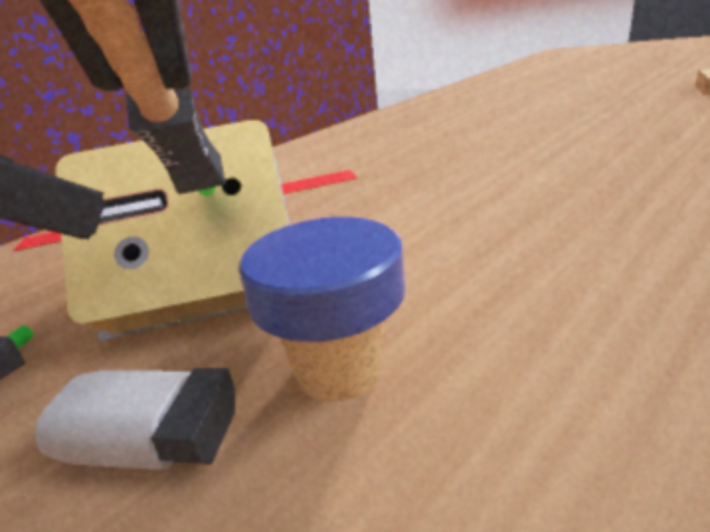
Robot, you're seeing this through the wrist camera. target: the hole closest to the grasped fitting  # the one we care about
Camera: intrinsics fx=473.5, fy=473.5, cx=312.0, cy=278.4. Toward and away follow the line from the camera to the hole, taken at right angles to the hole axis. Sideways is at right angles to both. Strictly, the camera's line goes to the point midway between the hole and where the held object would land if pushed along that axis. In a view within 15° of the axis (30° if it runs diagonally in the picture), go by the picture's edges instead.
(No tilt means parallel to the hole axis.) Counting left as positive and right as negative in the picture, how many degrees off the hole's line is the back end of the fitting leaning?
2°
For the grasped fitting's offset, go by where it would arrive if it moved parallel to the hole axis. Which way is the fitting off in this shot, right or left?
It's off to the left.
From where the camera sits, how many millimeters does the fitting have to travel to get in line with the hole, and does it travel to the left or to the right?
8 mm, to the right
